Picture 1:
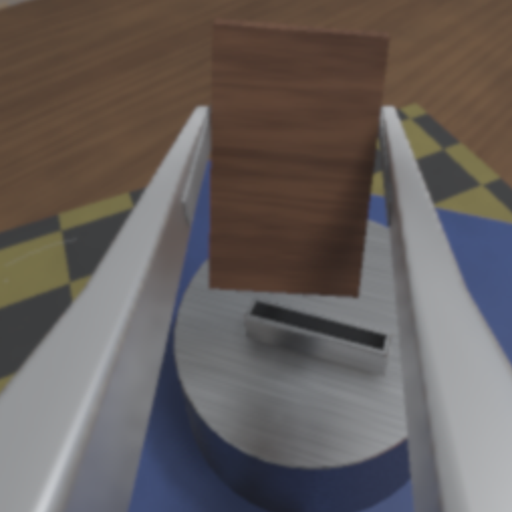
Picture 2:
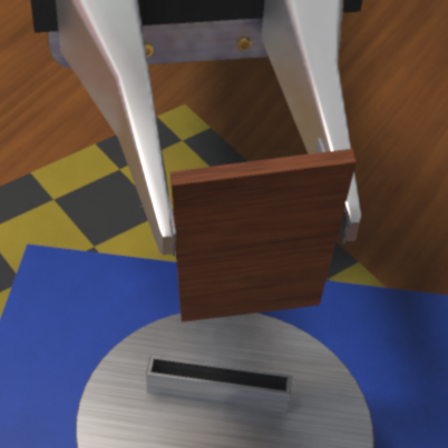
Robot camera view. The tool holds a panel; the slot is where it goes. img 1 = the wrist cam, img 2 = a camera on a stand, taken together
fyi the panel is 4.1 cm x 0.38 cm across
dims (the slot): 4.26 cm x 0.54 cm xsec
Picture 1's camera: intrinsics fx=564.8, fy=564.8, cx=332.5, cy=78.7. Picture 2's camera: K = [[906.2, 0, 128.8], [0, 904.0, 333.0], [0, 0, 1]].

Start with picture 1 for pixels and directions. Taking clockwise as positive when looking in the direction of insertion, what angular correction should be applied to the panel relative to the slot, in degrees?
16°
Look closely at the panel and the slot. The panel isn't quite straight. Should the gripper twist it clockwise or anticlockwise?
clockwise
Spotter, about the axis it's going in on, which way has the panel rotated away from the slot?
Counterclockwise
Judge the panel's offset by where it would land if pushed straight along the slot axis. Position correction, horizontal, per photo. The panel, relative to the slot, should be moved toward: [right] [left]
Right
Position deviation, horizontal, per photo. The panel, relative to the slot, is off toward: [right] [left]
Left
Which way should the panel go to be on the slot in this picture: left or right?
right
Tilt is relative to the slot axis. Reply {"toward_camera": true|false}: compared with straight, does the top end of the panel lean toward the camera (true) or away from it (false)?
{"toward_camera": false}
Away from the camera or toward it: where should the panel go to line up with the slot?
Away from it
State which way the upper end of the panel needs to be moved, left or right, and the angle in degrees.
Left, 5 degrees
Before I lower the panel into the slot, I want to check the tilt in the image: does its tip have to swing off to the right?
Yes
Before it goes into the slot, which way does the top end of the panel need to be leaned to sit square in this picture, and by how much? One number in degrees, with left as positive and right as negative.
5°
